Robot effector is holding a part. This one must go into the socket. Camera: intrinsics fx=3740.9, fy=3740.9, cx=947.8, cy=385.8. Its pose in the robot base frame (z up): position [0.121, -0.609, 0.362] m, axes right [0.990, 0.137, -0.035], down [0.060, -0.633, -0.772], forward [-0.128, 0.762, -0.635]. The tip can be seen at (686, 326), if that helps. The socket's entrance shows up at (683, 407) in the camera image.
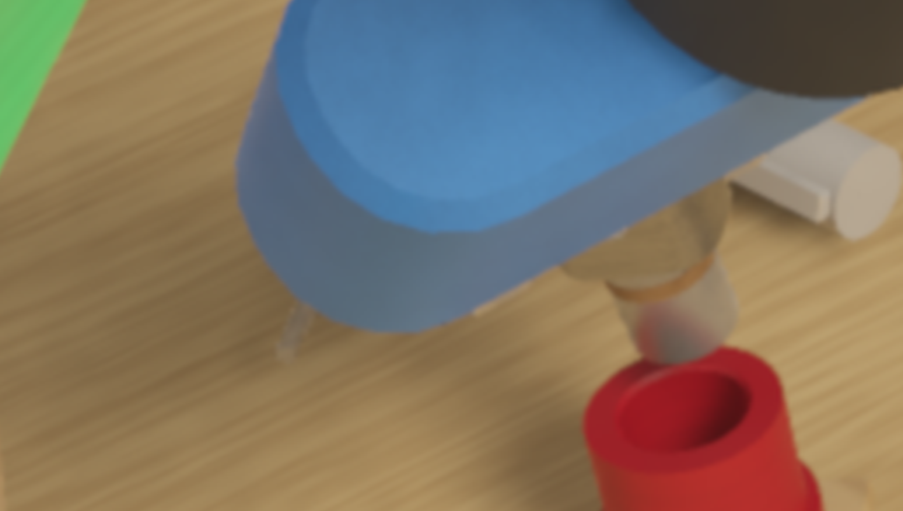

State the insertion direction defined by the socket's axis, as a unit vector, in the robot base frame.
[0.11, 0.00, -0.99]
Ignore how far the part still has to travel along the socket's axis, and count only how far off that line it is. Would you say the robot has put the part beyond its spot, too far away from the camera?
Yes
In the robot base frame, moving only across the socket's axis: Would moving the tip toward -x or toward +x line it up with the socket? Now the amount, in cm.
-x, 0.05 cm
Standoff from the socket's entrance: 0.81 cm
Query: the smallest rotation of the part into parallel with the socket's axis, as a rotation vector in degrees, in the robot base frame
[-5, 6, -1]
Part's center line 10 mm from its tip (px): (664, 273)
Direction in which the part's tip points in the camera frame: [0.26, 0.71, 0.66]
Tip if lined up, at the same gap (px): (671, 361)
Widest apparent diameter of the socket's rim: 131 px
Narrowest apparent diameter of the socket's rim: 79 px
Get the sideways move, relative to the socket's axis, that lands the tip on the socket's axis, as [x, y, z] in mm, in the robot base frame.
[-0.5, -7.9, -0.1]
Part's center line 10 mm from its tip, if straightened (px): (672, 269)
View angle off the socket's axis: 52 degrees
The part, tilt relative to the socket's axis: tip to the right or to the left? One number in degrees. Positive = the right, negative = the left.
+7
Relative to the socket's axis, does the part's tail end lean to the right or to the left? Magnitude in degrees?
Left, 7 degrees
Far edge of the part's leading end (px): (678, 293)
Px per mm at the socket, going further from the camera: 4.4
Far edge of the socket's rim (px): (674, 369)
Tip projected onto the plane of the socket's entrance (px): (697, 371)
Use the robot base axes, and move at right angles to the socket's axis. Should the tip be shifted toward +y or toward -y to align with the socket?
-y
